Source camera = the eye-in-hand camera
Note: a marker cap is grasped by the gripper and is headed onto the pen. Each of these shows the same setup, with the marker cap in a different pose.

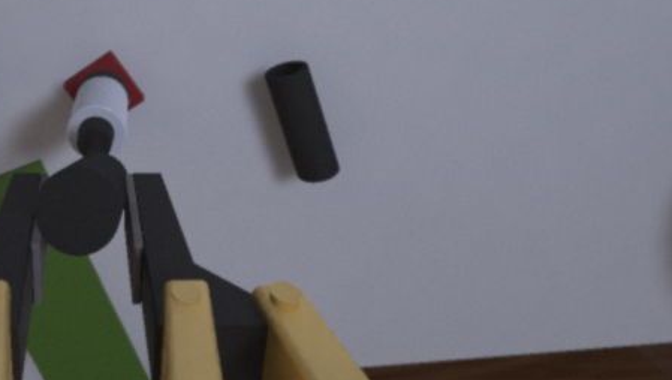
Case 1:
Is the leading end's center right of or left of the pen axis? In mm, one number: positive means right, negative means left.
+3.2

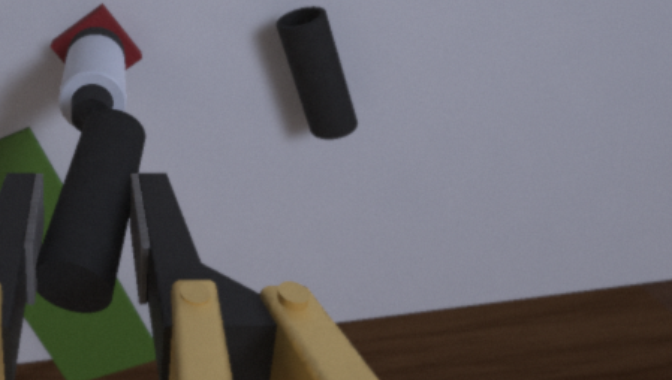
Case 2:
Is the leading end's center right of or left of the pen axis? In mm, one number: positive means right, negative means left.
+6.3

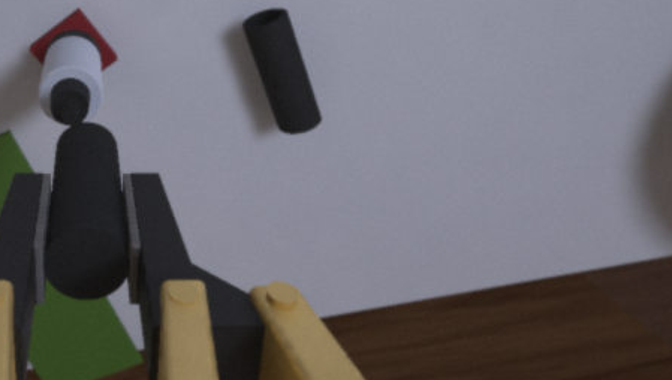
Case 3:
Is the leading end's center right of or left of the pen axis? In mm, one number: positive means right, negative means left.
+5.1

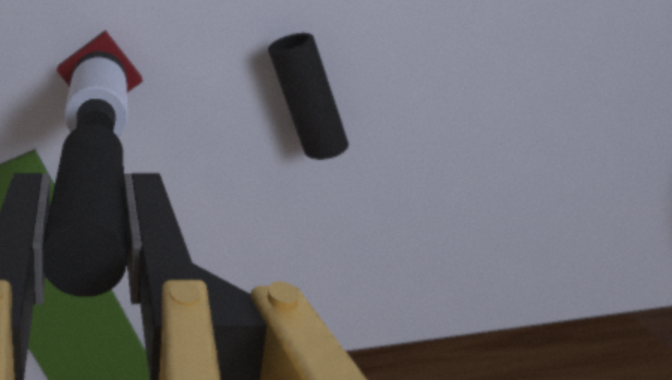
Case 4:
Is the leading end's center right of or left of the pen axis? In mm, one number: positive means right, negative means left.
-0.1

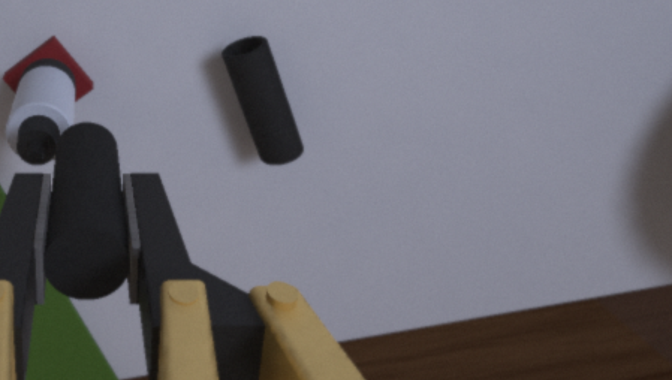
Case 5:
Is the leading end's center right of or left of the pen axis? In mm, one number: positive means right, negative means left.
+13.5

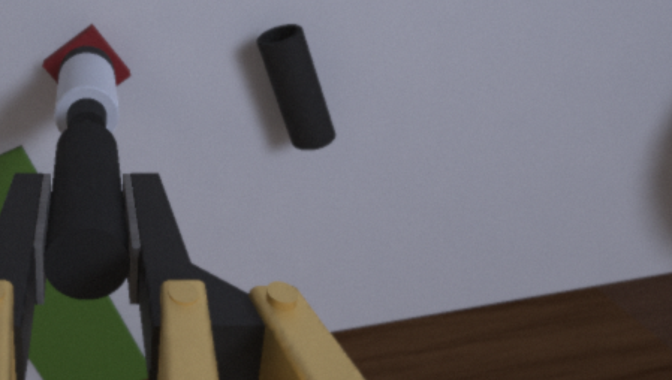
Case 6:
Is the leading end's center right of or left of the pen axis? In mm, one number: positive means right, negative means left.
0.0

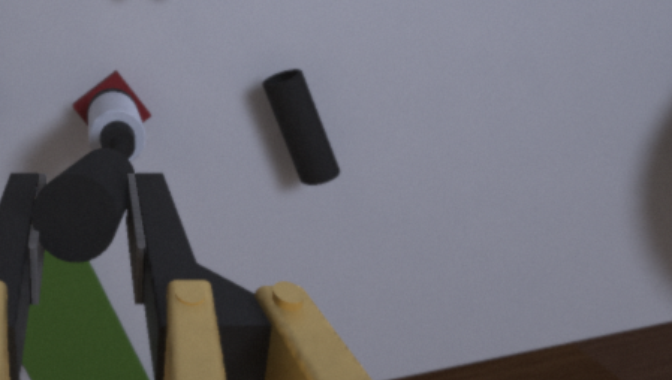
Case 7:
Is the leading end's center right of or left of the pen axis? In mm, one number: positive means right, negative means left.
-5.3

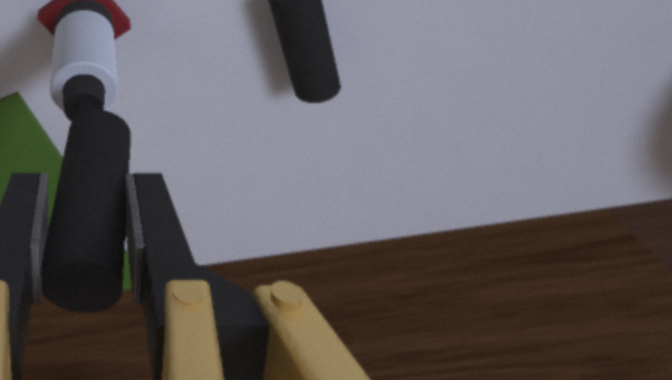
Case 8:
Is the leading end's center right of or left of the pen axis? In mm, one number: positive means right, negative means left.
+4.2
